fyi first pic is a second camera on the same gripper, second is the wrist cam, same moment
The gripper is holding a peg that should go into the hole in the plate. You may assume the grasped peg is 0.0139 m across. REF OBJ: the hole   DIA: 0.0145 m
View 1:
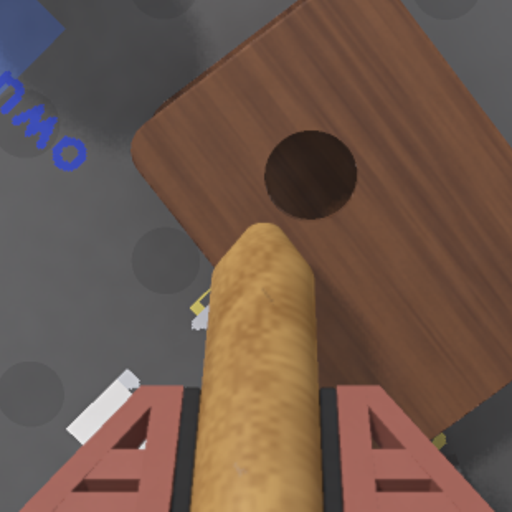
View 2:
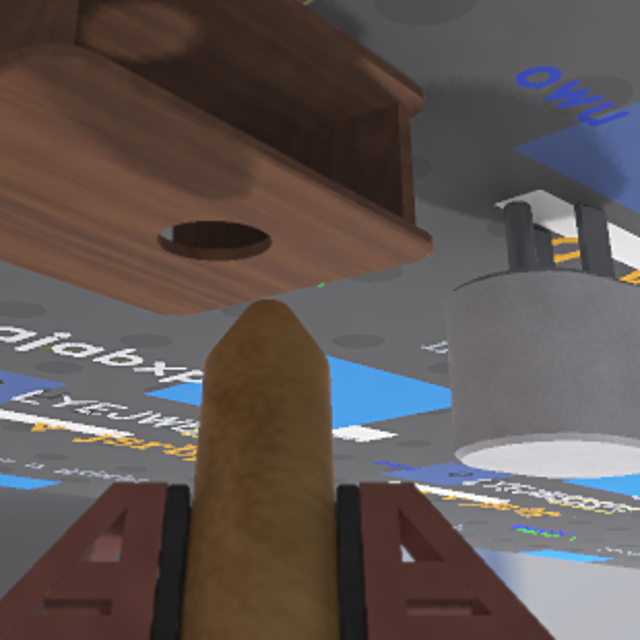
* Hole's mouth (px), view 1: [311, 176]
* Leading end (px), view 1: [264, 237]
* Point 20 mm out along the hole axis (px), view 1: [315, 211]
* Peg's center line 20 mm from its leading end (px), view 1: [261, 354]
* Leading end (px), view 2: [268, 317]
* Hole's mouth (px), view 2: [214, 241]
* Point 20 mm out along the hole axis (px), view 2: [208, 405]
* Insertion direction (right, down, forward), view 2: [0.00, -0.87, 0.50]
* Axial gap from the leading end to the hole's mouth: 11 mm
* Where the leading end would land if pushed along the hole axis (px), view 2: [269, 224]
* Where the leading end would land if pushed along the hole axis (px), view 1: [265, 215]
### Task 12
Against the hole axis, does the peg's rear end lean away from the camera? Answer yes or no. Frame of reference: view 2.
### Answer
No
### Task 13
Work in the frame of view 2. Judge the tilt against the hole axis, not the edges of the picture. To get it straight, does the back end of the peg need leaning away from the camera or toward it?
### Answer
Away from the camera
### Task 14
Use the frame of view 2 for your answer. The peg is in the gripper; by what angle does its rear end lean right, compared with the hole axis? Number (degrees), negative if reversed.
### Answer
-1
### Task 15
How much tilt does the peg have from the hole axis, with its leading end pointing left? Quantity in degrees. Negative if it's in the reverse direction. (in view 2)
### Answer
-1
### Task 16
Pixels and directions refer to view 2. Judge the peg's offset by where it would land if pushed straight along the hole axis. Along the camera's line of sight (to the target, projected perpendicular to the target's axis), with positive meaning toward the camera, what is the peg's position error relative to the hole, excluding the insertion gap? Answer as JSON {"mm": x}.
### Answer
{"mm": 7}
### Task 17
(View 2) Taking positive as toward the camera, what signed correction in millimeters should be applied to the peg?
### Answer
-7 mm
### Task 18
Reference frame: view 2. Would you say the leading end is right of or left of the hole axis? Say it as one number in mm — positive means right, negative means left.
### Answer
7
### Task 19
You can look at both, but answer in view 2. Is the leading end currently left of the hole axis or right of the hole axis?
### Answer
Right
